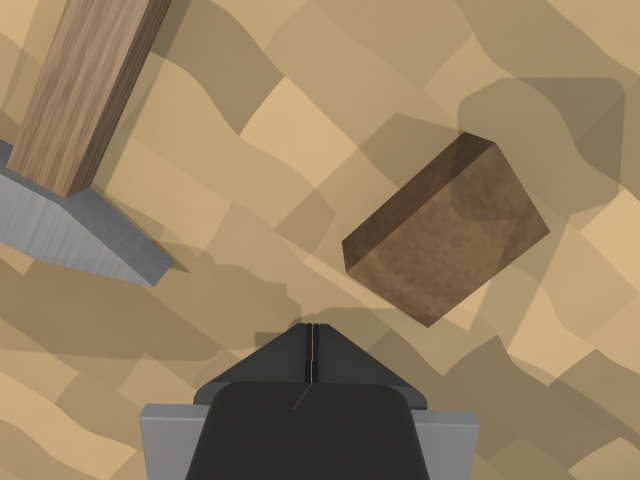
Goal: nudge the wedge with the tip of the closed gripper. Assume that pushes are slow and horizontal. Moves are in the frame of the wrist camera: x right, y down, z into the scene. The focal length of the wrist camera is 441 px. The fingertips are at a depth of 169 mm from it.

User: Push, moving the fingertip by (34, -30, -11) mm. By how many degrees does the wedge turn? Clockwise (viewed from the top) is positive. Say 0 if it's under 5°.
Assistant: 0
